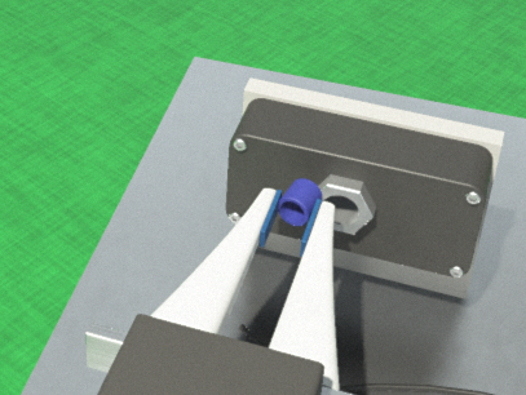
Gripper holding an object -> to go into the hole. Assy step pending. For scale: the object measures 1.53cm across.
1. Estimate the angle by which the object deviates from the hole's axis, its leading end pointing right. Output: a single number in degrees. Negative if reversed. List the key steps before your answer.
Leading end at (307, 192)
10 mm back along its center line: (297, 205)
If it were straight, that would be at (301, 207)
The difference has a component of 4.5 px left
At about 2.31 px/mm, that's 4.5 / 2.31 = 1.9 mm
Its tail end leans asin(1.9 / 10) = 11° that way, so its leading end points right
Answer: 11
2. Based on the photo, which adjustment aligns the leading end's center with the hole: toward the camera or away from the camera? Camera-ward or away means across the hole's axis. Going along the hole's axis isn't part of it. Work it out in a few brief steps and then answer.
Leading end at (307, 192), hole at (340, 210)
Gap along the axis ≈ 5.3 mm
Pushed straight in, it lands at (309, 185)
Its miss has a component of 12.7 px toward the camera
Scale that way ≈ 1.66 px/mm
Offset = 12.7 / 1.66 = 7.7 mm
Answer: away
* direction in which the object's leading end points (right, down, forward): [0.50, -0.50, 0.71]
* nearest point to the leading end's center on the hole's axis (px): (337, 217)
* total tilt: 11°
